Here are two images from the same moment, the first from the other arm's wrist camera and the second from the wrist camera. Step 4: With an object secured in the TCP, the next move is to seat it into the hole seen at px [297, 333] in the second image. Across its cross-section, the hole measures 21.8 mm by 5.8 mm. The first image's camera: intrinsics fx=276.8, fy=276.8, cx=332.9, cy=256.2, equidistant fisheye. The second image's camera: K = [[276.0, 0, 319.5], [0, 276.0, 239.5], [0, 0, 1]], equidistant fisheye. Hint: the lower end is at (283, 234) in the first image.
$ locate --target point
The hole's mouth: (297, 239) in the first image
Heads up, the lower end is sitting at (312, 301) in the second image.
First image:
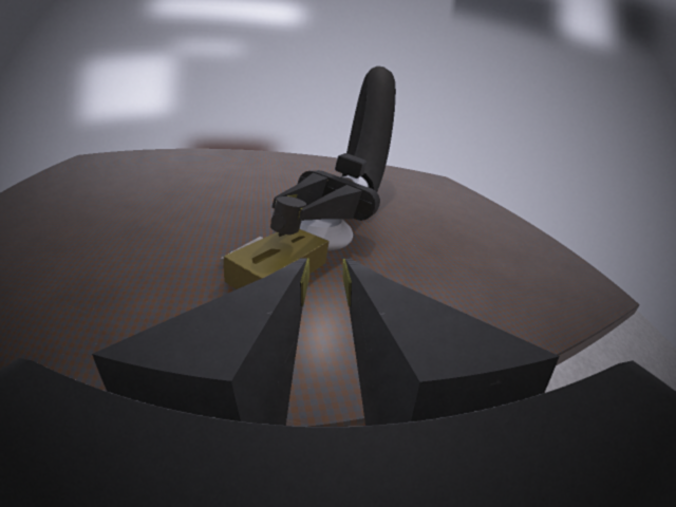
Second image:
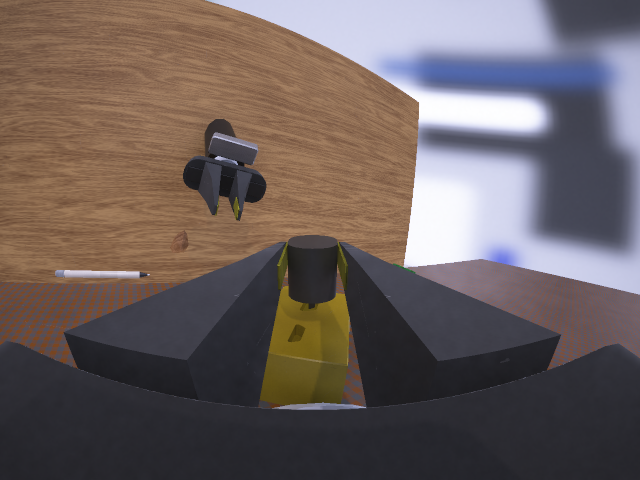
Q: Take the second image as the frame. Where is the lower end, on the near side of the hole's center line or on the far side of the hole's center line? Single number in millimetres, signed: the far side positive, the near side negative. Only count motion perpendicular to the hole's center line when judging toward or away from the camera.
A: +20.0
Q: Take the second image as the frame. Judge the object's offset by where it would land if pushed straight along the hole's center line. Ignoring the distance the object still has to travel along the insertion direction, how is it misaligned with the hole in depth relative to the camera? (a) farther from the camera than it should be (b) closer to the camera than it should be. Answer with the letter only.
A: a
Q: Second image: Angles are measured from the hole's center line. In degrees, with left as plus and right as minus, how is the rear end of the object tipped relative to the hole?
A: +6°
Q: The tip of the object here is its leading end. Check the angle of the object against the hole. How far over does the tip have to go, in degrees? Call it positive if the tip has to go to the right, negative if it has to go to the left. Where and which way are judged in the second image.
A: -6°
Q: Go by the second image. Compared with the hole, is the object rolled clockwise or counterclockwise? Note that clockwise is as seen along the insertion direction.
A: Counterclockwise
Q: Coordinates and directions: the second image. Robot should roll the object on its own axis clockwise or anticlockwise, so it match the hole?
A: clockwise
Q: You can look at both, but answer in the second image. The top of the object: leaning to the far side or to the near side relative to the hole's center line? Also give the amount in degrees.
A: Near side, 6 deg
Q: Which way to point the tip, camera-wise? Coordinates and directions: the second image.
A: Toward the camera.
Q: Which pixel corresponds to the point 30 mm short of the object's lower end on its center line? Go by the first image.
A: (290, 206)
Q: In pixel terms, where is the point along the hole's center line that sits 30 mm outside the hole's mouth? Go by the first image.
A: (300, 212)
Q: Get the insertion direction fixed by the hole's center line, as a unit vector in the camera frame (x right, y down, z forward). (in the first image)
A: [-0.16, 0.86, 0.48]
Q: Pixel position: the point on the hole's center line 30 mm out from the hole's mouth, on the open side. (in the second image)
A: (303, 276)
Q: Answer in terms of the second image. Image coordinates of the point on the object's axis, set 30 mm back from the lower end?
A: (312, 250)
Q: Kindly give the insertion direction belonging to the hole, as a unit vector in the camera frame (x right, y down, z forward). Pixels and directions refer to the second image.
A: [-0.11, 0.99, 0.11]
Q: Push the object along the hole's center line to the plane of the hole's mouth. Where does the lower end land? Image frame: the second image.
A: (310, 319)
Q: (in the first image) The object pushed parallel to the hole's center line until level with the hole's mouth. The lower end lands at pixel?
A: (282, 243)
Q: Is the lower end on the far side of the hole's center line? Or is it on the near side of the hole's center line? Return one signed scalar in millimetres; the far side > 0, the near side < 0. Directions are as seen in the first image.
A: -14.7
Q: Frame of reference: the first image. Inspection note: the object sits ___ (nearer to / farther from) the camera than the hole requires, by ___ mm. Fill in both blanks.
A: Nearer to, 14.7 mm
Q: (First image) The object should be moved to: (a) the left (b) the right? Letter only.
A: b
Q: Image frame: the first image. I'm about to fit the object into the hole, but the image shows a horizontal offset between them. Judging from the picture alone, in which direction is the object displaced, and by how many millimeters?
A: Left, 15.0 mm.
